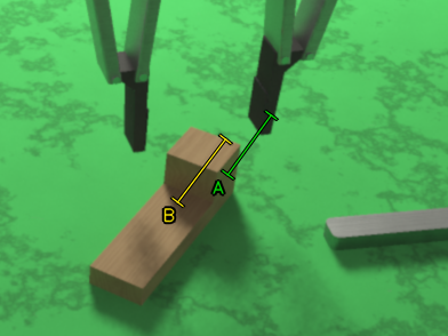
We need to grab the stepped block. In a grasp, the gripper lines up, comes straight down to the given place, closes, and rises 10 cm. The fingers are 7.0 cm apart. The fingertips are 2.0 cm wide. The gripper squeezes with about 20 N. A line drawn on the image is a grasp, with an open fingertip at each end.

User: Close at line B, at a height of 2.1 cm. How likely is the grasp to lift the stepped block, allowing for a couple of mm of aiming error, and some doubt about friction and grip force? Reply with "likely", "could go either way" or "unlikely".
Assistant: likely
